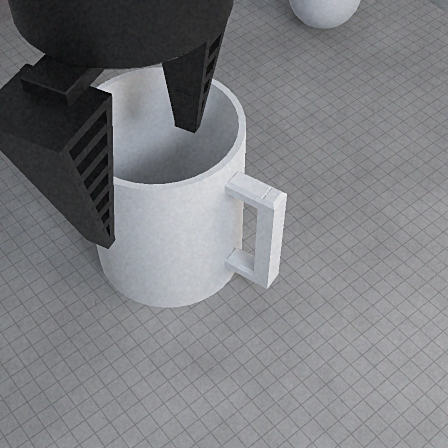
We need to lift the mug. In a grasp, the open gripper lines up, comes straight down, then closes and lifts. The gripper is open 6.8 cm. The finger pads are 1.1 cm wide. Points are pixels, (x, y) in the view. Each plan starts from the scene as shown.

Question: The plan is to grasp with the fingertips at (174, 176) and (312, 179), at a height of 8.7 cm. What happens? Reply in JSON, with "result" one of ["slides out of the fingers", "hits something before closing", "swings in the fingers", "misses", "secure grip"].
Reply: {"result": "swings in the fingers"}

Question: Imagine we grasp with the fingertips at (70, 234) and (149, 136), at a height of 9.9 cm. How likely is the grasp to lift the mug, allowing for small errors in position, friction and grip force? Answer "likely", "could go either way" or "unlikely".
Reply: could go either way

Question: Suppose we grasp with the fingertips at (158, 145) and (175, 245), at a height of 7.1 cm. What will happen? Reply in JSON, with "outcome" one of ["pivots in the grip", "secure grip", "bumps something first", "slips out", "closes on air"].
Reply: {"outcome": "secure grip"}

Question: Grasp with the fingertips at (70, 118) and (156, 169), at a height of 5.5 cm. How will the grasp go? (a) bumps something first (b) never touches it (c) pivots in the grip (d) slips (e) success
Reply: e

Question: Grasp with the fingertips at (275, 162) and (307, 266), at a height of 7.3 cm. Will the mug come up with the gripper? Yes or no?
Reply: No

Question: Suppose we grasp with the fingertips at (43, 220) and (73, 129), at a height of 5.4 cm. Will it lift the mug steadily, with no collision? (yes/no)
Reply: no

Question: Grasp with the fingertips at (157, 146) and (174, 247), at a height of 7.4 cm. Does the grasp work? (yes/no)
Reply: yes

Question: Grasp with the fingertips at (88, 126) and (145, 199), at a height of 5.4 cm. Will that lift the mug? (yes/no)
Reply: yes

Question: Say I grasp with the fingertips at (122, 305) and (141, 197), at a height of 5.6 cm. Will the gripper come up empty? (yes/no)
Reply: no

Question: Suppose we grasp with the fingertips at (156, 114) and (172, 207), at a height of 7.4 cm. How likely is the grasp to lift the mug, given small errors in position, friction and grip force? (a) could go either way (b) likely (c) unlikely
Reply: c
